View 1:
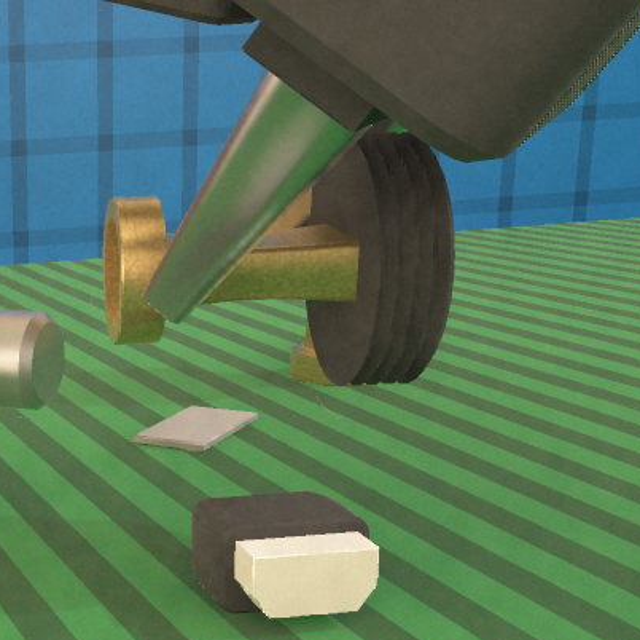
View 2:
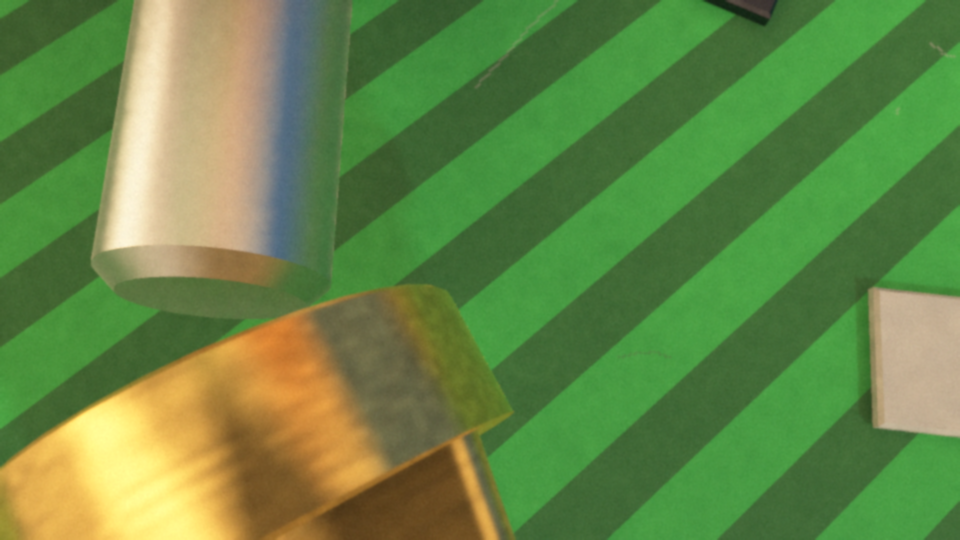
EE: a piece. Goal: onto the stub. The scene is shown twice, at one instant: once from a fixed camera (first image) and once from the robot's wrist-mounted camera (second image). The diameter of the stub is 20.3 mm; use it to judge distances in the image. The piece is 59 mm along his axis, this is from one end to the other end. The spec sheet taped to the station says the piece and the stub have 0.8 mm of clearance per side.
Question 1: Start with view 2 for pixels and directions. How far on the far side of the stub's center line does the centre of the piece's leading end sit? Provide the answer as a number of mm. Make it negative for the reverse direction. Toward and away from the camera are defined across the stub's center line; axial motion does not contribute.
-19.3

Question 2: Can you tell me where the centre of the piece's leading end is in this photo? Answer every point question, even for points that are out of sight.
[242, 402]

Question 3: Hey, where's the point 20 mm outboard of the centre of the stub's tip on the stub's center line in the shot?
[185, 537]

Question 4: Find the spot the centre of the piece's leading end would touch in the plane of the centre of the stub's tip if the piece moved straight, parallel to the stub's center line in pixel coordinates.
[258, 243]

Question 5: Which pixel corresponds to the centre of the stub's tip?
[213, 300]

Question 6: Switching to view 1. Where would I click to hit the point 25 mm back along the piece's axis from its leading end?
[236, 266]

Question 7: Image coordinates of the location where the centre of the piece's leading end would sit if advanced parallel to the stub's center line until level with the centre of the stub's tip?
[64, 270]

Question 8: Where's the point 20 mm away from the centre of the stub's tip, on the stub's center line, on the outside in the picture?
[141, 367]

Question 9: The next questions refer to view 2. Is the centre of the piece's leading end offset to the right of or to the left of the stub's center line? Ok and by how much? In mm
2.8 mm right

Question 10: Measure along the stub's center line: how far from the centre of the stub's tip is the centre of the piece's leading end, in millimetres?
10.5 mm

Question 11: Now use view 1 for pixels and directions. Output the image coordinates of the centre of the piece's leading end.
[112, 271]

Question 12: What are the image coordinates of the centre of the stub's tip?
[48, 361]

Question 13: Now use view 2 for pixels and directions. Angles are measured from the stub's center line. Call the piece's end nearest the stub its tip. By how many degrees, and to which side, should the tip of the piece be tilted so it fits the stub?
28° to the right

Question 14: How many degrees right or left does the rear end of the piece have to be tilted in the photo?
28° left.

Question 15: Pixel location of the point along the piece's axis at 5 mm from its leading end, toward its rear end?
[275, 474]

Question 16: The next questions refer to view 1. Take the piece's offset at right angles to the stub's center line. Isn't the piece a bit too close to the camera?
No

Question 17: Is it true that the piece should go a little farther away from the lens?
No
